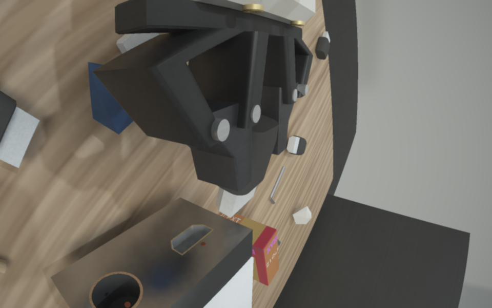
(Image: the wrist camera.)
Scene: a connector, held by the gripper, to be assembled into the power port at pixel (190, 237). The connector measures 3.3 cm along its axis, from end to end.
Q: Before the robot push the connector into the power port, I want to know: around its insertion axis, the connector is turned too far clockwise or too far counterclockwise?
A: Too far counterclockwise
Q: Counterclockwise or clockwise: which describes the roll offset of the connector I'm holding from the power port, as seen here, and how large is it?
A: Counterclockwise, 5°.
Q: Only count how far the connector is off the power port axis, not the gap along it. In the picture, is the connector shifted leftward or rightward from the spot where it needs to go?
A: It's shifted rightward.
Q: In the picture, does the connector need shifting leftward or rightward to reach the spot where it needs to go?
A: It needs shifting leftward.
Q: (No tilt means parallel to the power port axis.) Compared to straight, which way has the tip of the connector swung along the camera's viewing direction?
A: Away from the camera
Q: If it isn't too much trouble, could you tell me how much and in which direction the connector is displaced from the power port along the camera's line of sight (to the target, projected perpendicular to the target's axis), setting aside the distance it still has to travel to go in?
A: 2.4 mm away from the camera
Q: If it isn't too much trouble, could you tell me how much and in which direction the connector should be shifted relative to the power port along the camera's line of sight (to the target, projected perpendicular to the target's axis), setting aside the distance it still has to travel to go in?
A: 2.4 mm toward the camera
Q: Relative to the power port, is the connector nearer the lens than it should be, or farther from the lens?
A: Farther
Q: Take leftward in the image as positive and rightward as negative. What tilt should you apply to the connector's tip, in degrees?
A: -13°
